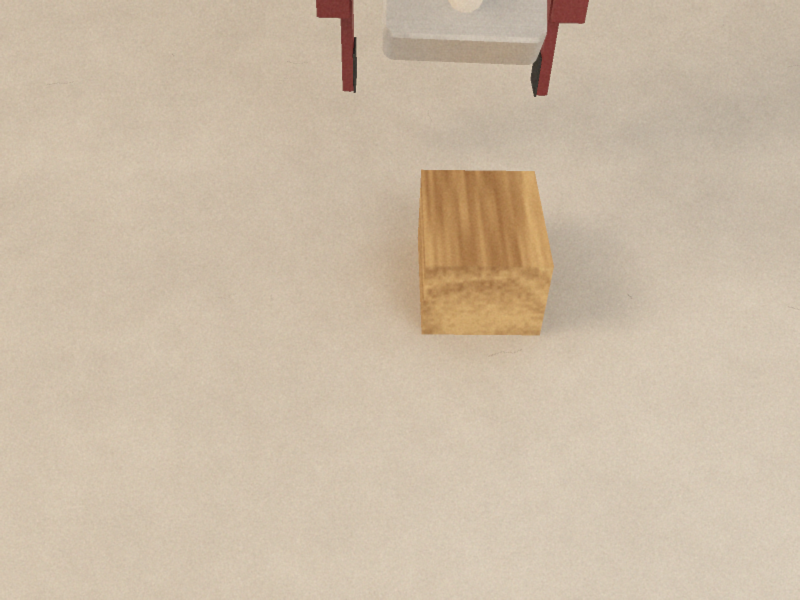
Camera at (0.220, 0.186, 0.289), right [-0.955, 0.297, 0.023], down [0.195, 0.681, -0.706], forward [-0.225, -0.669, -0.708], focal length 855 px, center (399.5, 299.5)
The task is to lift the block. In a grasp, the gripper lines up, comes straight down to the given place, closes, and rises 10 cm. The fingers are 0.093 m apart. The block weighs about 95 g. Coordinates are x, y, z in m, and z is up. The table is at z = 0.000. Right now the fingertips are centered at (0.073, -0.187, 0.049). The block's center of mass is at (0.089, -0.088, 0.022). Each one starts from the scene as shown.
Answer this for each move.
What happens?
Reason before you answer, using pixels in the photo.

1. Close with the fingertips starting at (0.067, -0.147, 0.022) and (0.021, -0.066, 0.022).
Open fingertips: (478, 168) and (631, 252)
Their height above the table: 0.022 m
Way in: clear.
The fingers overlap it by 0.021 m from their tips.
They meet a corner or a slope.
That's too steep for friction to hold.
Answer: It slips out as the fingers close.

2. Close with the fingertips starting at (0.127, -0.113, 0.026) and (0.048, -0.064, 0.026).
Open fingertips: (387, 223) and (583, 259)
Their height above the table: 0.026 m
Way in: clear.
The fingers overlap it by 0.017 m from their tips.
Width at the pads: 0.060 m
Once gripped, the pads press on it about 15° from head-on.
Weight: about 95 g
Center of mass: (479, 250), 0.002 m horizontally from the middle of where it's gripped
The pads can hold that.
Answer: It's held firmly, and lifts cleanly.

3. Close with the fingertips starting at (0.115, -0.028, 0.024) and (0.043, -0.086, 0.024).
Open fingertips: (473, 350) and (571, 231)
Their height above the table: 0.024 m
Way in: clear.
The fingers overlap it by 0.019 m from their tips.
They meet a corner or a slope.
That's too steep for friction to hold.
Answer: It slips out as the fingers close.
